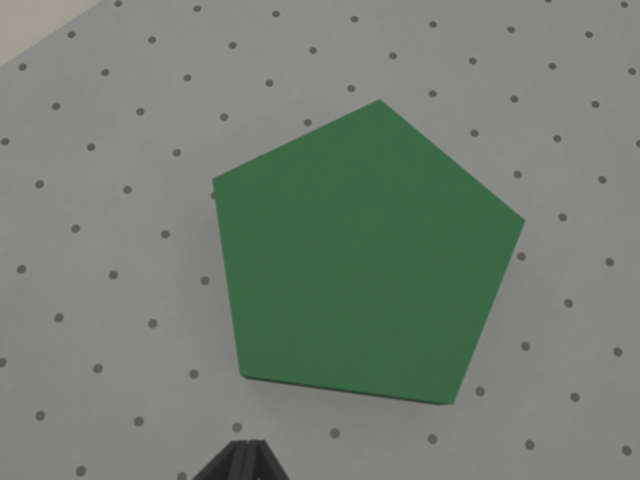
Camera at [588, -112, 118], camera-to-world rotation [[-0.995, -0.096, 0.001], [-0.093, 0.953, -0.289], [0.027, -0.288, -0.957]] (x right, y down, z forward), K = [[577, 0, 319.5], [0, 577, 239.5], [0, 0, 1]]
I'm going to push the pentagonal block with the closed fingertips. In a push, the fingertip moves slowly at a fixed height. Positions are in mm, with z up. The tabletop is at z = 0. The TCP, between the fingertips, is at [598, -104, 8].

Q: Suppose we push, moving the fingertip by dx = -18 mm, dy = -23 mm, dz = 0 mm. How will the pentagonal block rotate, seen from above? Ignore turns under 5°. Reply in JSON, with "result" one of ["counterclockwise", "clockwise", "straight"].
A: {"result": "counterclockwise"}
